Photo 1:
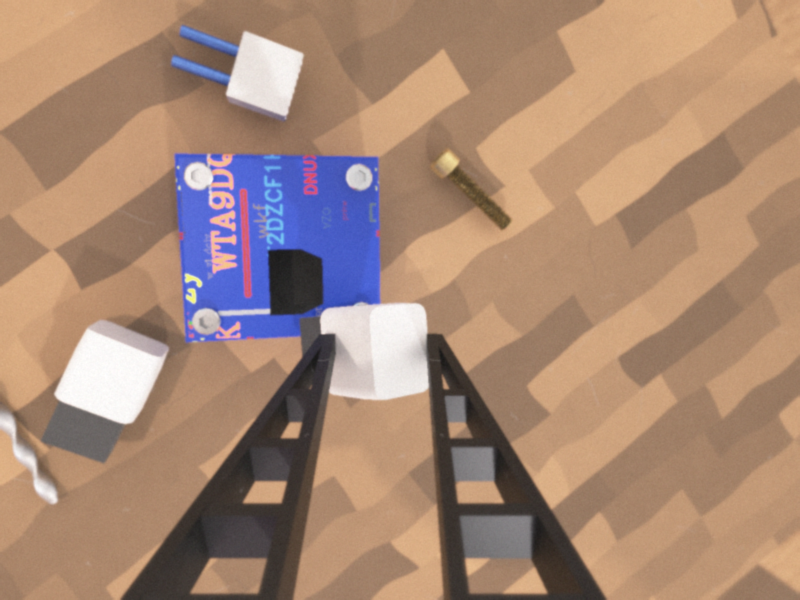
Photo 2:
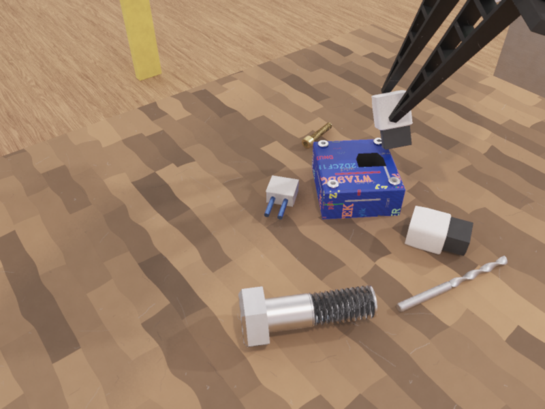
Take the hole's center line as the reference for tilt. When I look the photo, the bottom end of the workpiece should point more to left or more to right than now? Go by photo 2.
left

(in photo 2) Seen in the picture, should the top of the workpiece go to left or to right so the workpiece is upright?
right

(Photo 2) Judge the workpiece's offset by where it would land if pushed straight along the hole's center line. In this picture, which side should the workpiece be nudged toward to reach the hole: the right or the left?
It should be nudged toward the left.

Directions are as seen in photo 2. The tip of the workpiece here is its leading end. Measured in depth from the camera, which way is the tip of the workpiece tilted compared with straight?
Toward the camera

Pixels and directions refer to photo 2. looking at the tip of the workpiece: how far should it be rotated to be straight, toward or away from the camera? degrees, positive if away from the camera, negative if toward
+23°

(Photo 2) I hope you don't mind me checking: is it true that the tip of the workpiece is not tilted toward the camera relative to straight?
No

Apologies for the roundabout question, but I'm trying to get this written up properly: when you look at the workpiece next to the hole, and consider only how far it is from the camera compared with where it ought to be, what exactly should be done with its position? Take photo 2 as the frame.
Move it closer to the camera
